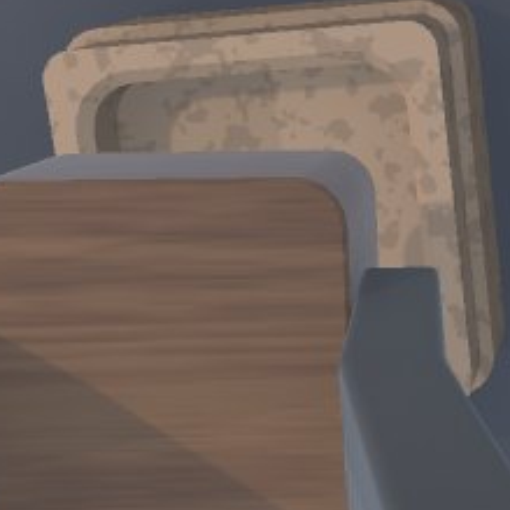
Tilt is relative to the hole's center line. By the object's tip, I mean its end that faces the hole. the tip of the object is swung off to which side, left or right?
left
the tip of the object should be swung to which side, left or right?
right
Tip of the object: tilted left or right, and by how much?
Left by 3°
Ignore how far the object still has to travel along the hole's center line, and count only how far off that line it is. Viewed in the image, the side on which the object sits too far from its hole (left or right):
Right
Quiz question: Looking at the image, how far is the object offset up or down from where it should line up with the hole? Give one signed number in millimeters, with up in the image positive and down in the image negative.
-4 mm
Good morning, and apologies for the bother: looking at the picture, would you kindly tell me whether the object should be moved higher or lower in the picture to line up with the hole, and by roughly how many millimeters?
Higher, by 4 mm
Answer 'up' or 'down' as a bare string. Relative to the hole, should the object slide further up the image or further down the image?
up
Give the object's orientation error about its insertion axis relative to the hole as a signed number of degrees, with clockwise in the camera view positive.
4°
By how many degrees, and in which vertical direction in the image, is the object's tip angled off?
3° down
